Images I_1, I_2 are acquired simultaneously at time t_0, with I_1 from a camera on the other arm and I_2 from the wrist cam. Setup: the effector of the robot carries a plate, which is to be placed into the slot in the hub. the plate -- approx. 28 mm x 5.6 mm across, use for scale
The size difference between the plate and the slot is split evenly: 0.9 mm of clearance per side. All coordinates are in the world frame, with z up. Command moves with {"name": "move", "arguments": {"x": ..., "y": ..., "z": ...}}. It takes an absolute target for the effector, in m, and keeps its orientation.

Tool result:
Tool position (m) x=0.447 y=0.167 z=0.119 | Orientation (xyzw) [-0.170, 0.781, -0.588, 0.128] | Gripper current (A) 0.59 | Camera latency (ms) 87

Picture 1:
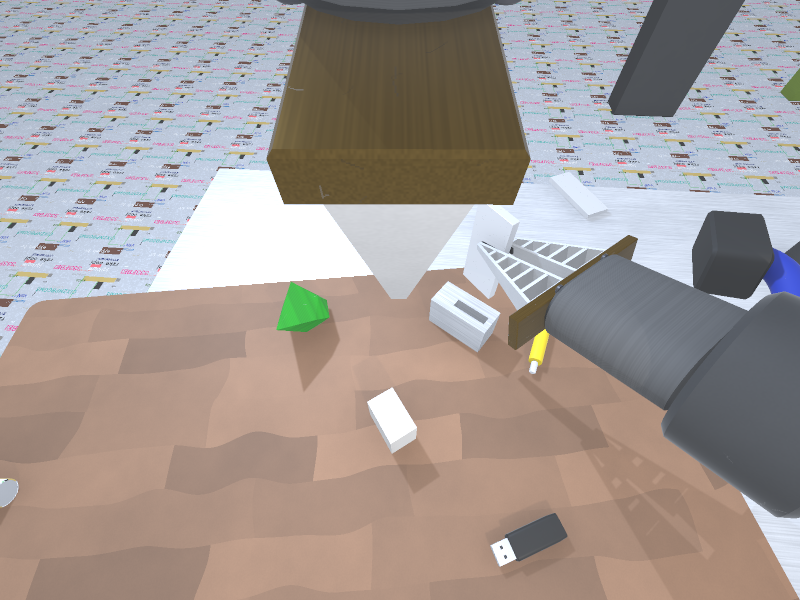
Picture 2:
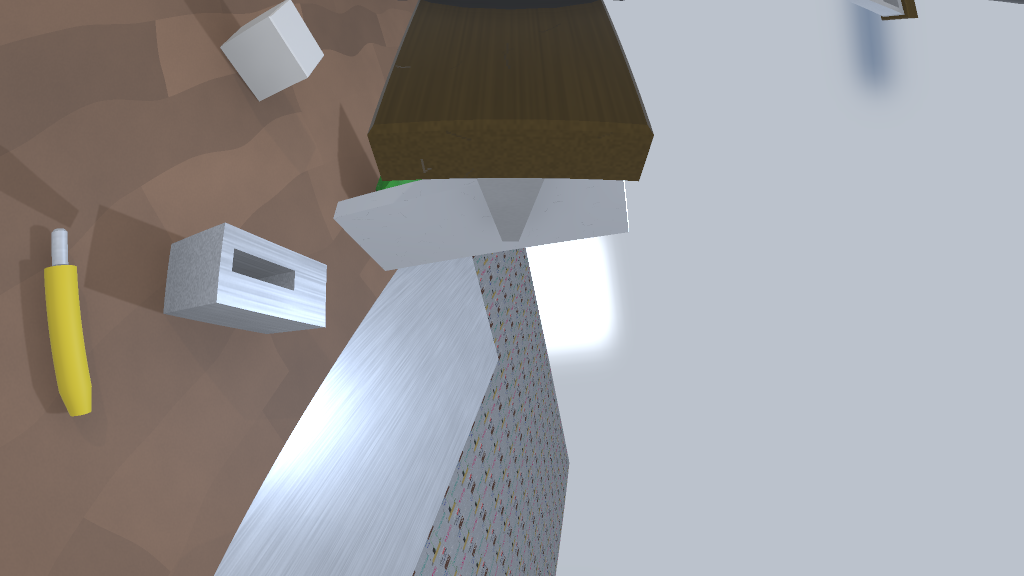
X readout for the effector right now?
0.447
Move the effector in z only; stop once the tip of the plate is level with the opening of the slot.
{"name": "move", "arguments": {"x": 0.447, "y": 0.167, "z": 0.078}}
